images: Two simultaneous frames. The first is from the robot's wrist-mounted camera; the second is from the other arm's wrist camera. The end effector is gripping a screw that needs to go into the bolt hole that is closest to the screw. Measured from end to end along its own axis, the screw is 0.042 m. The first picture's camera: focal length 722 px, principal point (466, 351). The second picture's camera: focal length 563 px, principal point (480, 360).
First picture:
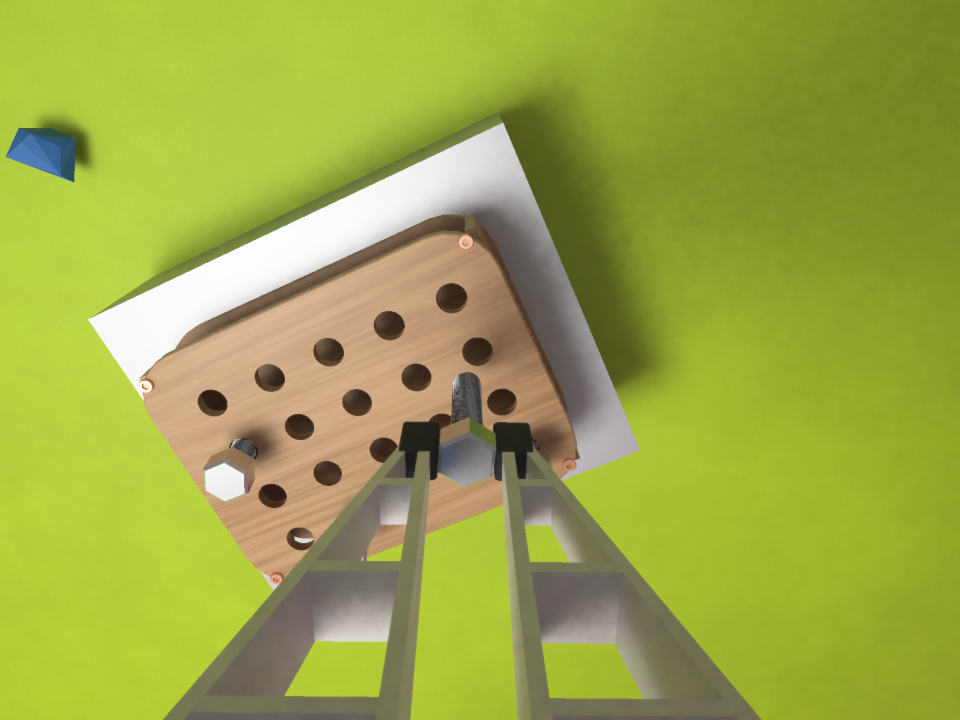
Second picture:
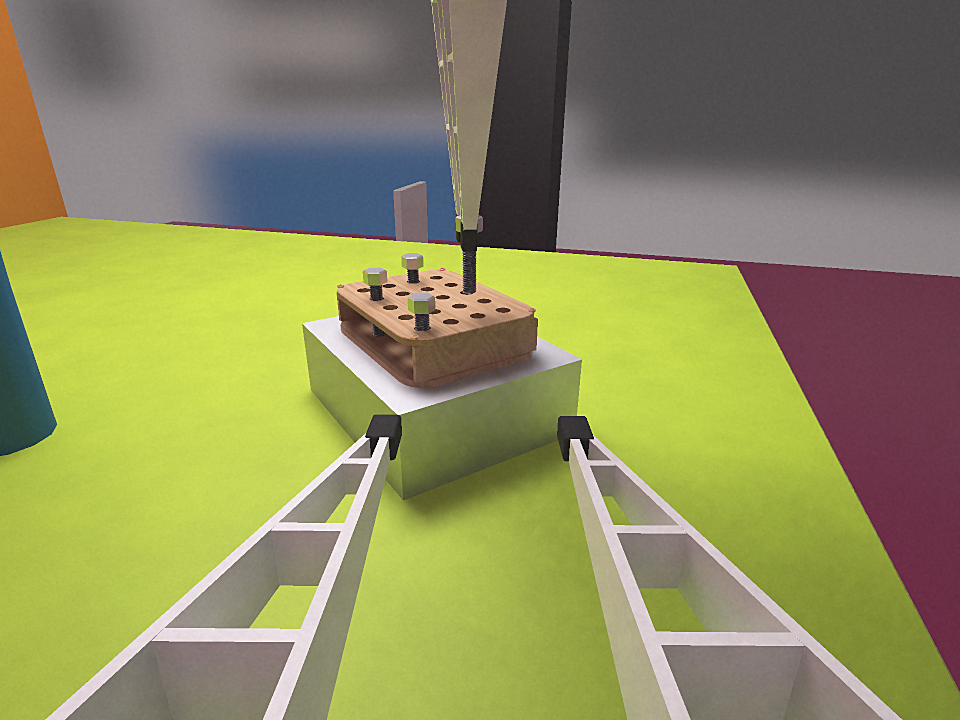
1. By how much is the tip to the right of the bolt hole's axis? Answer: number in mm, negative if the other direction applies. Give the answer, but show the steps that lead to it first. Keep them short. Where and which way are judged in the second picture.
Tip at (469, 291), bolt hole at (477, 315)
Gap along the axis ≈ 13.4 mm
Pushed straight in, it lands at (469, 314)
Its miss has a component of 8.4 px left
Scale that way ≈ 1.76 px/mm
Offset = 8.4 / 1.76 = 4.8 mm
Answer: -4.8
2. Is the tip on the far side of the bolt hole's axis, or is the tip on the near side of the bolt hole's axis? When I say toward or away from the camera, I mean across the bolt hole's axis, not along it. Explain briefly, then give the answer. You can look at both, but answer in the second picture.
The second picture: tip at (469, 291), bolt hole at (477, 315)
The first picture: tip at (466, 384), bolt hole at (477, 351)
Let g be the gap along the axis, d the offset away from the second picture's camera, and s the offset to the right in the second picture
s ≈ -4.8 mm
In the second picture it looks 13.4 mm out along the axis: 0.94 g + 0.34 d = 13.4
In the first picture it looks -3.2 mm across the axis (right is positive): -0.98 d + 0.18 s = -3.2
Solving: g = 13.4 mm, d = 2.4 mm
Answer: Far side
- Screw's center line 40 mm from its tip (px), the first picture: (466, 458)
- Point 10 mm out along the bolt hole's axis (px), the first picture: (477, 365)
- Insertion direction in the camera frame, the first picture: [0.00, -0.37, 0.93]
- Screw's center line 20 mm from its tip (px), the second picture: (469, 256)
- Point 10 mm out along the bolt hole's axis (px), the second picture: (477, 299)
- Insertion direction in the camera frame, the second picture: [-0.01, 0.91, 0.42]
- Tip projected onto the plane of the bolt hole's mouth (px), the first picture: (467, 365)
